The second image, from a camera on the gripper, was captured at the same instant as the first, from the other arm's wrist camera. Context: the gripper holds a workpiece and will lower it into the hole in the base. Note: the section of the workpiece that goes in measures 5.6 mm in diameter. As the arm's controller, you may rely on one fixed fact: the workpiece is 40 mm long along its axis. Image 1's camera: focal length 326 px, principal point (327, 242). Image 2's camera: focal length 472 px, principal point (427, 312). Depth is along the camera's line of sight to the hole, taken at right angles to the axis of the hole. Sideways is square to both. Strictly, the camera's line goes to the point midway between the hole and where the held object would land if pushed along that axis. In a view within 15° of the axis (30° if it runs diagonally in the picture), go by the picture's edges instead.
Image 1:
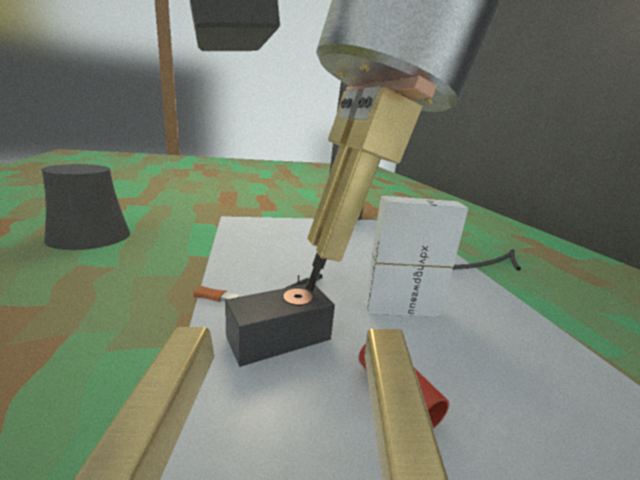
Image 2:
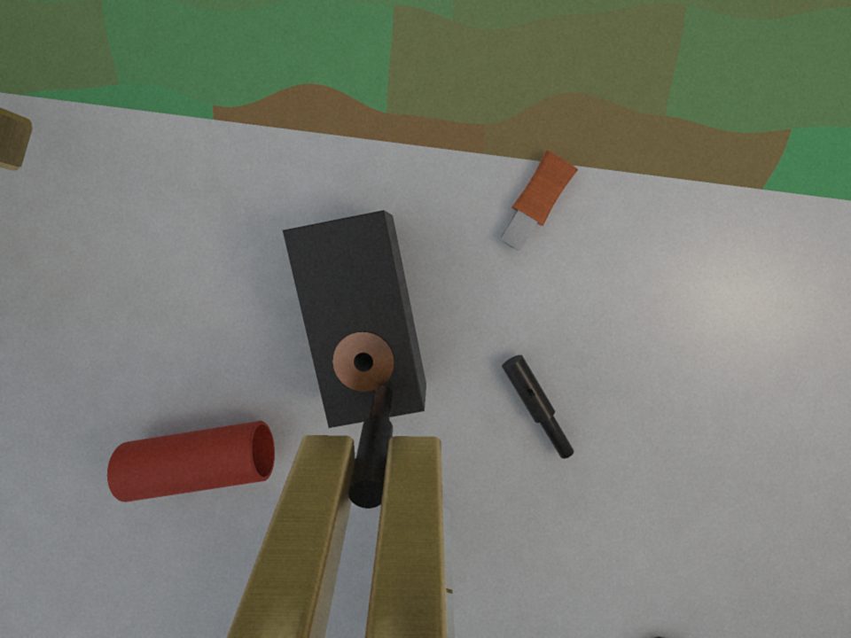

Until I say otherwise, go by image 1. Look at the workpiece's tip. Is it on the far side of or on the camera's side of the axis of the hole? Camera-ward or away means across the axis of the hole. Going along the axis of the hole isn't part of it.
Far side
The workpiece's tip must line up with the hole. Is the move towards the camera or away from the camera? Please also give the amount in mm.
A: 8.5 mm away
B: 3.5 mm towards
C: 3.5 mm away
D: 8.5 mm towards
D
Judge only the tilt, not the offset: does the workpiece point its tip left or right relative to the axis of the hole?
Left
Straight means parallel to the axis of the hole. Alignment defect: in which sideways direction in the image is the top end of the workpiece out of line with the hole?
Right
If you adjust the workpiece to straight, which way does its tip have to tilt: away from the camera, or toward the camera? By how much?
Away from the camera, 6 degrees
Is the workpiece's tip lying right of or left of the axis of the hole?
Right
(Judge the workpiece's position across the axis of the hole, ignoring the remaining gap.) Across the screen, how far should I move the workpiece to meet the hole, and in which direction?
7.1 mm to the left
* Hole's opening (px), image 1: (298, 296)
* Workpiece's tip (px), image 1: (309, 289)
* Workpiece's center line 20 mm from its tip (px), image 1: (319, 262)
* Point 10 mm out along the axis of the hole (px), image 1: (299, 282)
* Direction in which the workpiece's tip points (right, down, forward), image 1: [-0.34, 0.91, 0.25]
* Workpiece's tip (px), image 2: (383, 393)
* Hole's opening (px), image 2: (363, 362)
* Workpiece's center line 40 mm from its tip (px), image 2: (367, 494)
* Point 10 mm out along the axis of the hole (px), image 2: (357, 371)
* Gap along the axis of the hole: 0.9 mm
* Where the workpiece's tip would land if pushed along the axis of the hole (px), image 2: (383, 392)
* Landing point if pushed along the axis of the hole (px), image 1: (309, 290)
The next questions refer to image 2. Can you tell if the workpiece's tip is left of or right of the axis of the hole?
Right
